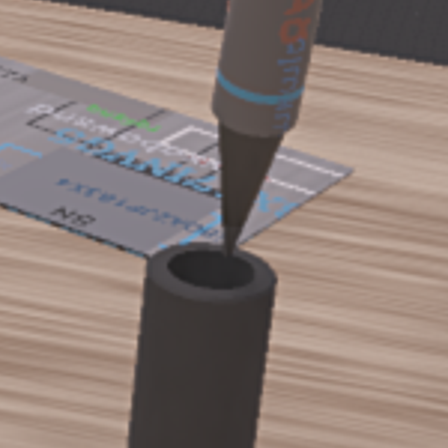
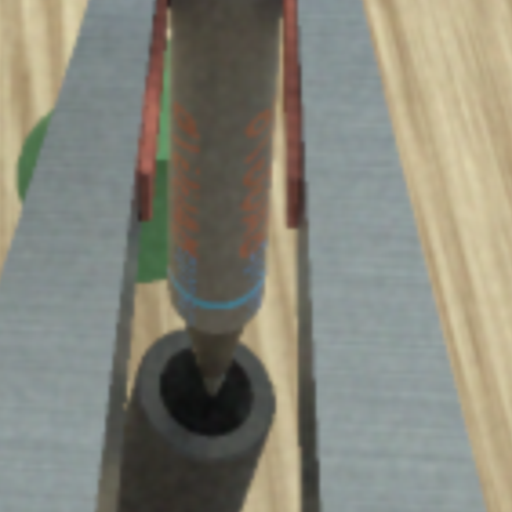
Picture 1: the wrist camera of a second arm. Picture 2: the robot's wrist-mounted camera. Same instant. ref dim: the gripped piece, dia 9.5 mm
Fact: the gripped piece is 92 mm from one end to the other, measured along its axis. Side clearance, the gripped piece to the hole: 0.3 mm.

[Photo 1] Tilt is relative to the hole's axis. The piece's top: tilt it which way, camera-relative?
Away from the camera.
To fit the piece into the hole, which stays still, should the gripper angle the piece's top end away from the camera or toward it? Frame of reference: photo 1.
Angle the top end 11 degrees away from the camera.
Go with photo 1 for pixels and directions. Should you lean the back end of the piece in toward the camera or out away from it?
away
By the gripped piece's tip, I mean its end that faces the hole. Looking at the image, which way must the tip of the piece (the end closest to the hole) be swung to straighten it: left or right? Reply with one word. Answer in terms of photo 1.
right
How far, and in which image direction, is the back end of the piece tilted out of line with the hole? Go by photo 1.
3° to the right
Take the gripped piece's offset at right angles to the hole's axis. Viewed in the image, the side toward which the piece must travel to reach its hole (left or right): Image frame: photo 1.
Left
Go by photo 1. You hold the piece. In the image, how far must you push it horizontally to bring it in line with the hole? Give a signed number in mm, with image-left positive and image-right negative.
+1.5 mm
